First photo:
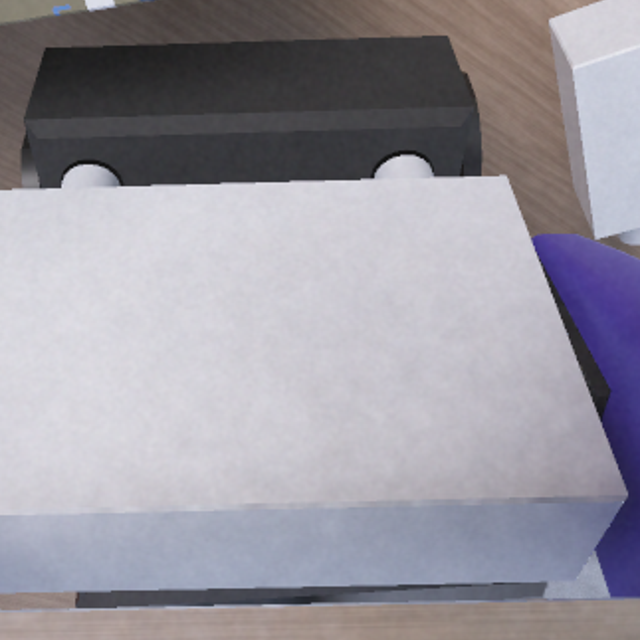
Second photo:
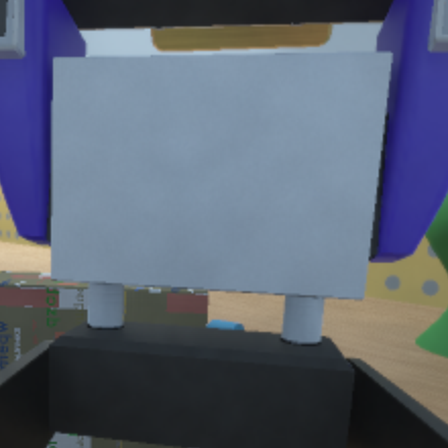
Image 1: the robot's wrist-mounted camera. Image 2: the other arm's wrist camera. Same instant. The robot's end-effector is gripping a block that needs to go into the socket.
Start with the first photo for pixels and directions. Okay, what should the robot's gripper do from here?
It's lined up and straight, so push it straight in.
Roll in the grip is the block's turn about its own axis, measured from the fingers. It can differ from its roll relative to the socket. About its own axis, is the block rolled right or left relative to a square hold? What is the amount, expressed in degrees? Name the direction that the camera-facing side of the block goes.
0.0°
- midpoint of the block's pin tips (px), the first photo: (246, 181)
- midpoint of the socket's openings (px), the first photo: (246, 180)
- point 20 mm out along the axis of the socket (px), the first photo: (249, 277)
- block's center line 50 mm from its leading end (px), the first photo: (254, 482)
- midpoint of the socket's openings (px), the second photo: (199, 333)
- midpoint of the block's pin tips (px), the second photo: (199, 332)
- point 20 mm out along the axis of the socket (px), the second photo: (205, 246)
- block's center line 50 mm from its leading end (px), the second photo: (213, 104)
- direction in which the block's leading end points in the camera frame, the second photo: [-0.04, 0.98, 0.18]
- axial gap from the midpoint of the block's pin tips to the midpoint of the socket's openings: 0.2 mm
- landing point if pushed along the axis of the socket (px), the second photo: (199, 333)
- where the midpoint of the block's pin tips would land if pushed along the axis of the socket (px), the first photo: (246, 180)
